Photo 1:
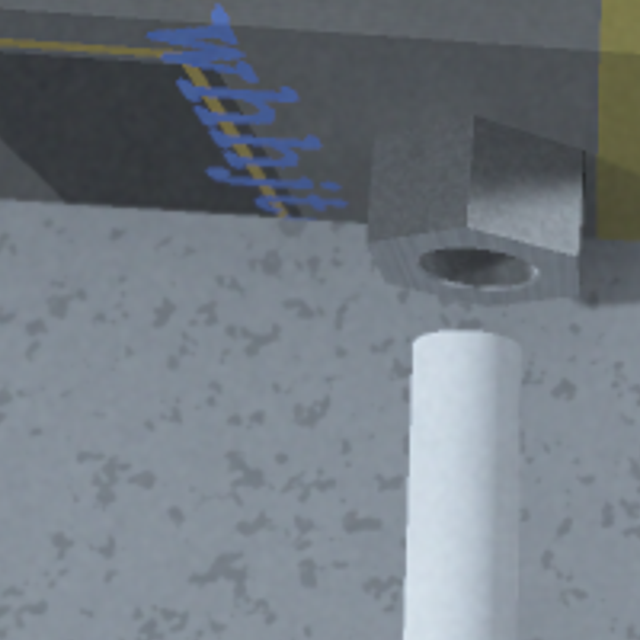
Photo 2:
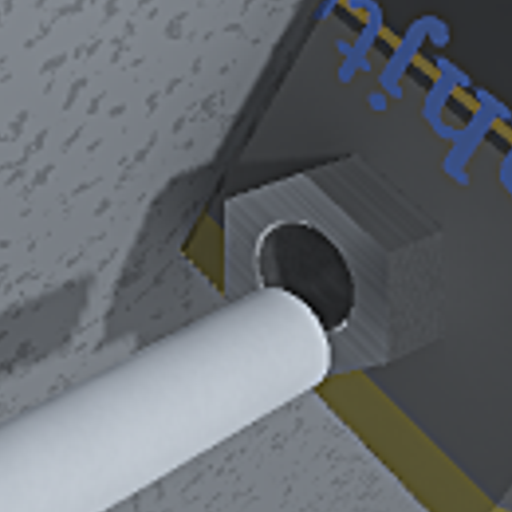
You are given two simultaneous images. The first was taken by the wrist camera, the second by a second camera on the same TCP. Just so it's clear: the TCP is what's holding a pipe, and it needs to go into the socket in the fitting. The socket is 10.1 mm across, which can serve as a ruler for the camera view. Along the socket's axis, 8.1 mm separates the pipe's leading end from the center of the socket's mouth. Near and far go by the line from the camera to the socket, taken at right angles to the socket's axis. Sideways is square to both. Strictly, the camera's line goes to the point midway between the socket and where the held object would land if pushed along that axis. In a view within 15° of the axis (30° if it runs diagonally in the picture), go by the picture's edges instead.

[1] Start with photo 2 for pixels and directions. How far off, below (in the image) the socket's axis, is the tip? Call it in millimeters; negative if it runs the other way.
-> 4.0
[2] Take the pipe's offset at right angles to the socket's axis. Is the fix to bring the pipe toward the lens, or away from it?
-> Away from the lens, 1.7 mm.
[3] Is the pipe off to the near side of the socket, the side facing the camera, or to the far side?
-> near
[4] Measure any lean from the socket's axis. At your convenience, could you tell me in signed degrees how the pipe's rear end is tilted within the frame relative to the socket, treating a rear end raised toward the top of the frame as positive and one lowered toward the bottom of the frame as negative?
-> -3°
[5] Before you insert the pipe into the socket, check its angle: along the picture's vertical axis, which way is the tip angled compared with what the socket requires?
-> Up
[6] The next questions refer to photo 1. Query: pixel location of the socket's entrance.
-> (477, 270)
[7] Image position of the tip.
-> (467, 348)
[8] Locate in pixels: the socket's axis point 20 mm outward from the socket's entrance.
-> (461, 500)
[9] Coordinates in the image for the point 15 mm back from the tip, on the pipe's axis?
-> (463, 529)
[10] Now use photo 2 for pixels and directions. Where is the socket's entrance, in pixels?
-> (302, 277)
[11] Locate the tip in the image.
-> (284, 337)
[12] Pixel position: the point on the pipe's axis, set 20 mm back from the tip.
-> (137, 418)
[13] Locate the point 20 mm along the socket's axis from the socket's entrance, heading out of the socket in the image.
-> (163, 334)
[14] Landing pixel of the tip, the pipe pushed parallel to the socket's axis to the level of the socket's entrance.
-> (338, 314)
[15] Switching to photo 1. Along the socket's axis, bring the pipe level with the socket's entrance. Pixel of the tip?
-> (474, 252)
